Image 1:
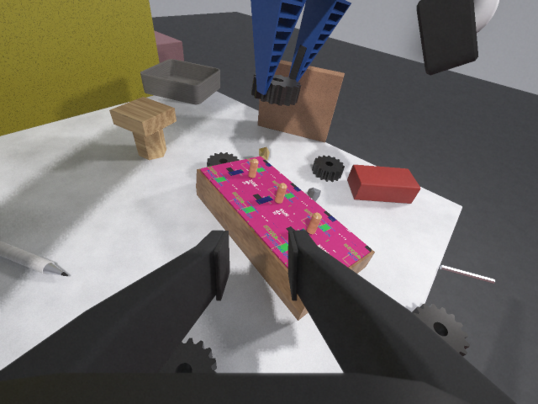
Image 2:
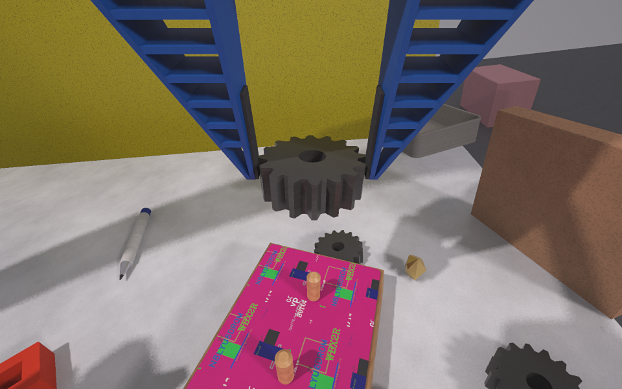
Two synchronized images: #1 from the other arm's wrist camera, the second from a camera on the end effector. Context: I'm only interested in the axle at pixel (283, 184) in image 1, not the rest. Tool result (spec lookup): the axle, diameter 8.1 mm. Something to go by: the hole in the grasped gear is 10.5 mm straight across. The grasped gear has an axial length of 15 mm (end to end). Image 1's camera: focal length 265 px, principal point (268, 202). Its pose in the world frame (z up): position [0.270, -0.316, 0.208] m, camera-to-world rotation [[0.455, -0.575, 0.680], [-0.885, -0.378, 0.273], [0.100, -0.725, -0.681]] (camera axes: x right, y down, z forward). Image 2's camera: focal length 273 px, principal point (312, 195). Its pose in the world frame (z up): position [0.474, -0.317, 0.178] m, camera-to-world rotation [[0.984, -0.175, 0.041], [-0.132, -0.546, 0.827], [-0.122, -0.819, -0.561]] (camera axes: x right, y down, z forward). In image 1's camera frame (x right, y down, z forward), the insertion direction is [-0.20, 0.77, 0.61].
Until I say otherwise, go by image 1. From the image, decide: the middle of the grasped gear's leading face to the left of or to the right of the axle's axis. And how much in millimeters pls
26.8 mm left
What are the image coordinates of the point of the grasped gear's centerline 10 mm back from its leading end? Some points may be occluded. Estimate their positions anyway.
(276, 85)
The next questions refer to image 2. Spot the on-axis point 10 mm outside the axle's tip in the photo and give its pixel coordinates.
(281, 346)
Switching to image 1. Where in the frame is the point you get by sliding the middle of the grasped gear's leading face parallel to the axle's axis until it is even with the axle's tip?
(260, 163)
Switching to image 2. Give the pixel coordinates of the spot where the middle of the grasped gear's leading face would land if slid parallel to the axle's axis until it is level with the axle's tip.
(311, 286)
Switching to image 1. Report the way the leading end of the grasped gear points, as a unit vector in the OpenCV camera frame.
[-0.18, 0.78, 0.60]
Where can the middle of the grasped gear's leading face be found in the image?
(274, 97)
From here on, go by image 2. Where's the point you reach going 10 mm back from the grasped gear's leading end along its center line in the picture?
(312, 166)
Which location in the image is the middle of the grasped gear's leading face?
(312, 188)
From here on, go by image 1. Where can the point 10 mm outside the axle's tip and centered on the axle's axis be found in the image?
(285, 175)
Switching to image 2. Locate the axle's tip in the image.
(283, 356)
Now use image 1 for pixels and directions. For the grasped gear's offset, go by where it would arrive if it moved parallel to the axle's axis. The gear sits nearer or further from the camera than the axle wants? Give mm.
Further, 27.6 mm.
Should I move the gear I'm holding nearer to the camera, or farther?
I should move it nearer.
